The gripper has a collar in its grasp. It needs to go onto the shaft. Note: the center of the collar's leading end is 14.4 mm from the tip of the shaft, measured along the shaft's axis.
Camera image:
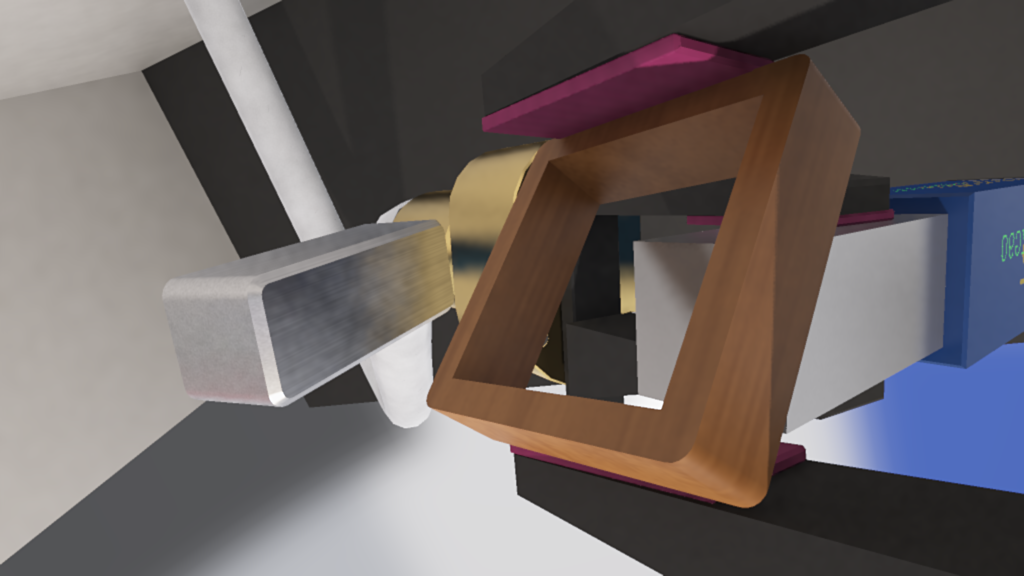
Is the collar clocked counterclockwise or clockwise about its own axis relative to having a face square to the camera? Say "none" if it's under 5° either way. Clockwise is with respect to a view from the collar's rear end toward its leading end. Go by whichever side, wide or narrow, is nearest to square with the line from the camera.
Counterclockwise
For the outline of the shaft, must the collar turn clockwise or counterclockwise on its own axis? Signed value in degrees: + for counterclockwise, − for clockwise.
-6
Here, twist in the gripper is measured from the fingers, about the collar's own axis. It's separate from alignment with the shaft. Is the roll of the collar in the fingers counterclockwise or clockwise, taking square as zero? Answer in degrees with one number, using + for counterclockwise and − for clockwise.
-1
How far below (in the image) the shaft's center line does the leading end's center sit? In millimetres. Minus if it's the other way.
-5
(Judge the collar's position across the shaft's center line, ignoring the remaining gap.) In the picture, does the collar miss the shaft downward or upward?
It misses upward in the picture.
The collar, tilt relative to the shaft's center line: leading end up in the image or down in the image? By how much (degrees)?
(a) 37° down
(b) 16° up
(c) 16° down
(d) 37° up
a
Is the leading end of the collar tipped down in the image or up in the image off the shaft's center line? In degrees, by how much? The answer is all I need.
37° down
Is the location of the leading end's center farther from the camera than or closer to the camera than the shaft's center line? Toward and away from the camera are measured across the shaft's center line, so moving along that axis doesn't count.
Closer
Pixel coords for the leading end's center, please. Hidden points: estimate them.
(650, 300)
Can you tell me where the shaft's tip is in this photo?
(703, 329)
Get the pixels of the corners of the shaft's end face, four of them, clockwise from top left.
(633, 241), (787, 245), (786, 434), (638, 395)
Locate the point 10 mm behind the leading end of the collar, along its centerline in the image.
(593, 255)
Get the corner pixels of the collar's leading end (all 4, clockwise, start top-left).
(590, 186), (865, 120), (764, 514), (485, 438)
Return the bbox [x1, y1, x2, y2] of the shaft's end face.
[633, 241, 787, 434]
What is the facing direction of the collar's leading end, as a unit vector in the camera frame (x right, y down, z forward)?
[0.71, 0.49, 0.50]
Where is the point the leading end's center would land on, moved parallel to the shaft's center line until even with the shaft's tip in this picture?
(722, 283)
